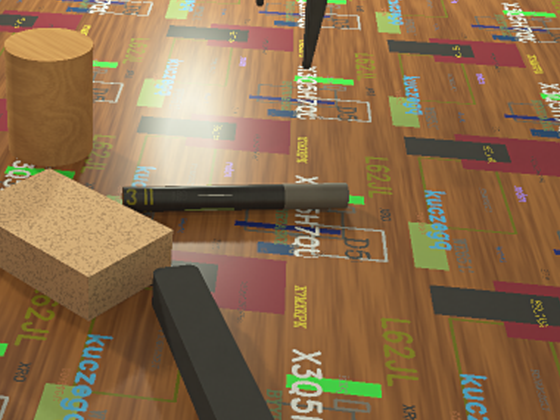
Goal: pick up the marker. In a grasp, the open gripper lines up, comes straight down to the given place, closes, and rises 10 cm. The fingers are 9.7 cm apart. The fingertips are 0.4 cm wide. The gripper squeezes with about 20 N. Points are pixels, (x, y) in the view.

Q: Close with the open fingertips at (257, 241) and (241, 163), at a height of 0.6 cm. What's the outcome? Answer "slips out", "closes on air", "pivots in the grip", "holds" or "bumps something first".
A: holds
